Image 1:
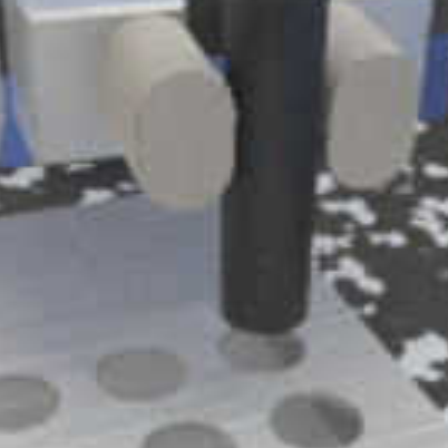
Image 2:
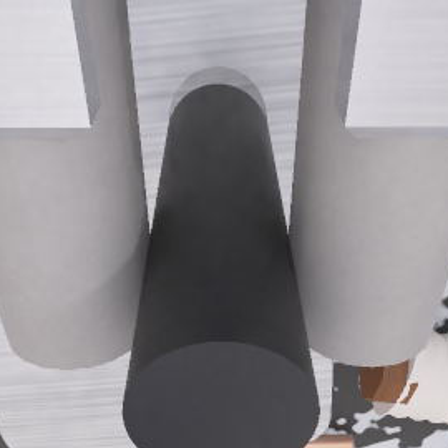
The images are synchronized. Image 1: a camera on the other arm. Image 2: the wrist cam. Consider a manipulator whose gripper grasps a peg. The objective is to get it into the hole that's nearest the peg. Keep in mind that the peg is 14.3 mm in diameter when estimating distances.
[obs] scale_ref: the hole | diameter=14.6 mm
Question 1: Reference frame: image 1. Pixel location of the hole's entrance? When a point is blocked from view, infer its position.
(262, 346)
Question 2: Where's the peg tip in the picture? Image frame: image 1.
(263, 309)
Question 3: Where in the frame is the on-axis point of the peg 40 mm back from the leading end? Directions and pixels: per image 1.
(274, 72)
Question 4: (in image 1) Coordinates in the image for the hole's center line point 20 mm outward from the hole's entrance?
(266, 240)
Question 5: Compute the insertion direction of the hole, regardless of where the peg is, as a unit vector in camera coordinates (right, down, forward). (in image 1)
[-0.05, 0.80, 0.60]
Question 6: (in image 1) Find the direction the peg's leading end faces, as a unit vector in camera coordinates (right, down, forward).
[-0.05, 0.80, 0.60]
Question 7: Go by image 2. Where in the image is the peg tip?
(218, 139)
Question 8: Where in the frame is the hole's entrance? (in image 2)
(218, 121)
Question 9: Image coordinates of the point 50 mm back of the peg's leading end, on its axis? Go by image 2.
(221, 377)
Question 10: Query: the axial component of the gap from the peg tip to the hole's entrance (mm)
7.4 mm
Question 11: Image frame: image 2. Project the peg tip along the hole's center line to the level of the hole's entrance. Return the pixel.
(218, 121)
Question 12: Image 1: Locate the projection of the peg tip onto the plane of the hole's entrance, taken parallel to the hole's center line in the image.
(262, 346)
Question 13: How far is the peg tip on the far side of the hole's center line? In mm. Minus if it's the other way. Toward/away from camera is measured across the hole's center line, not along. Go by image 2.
0.0
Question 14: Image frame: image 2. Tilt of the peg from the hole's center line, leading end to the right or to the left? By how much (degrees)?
0°
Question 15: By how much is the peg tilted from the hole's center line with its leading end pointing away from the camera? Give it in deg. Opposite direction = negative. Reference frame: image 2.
0
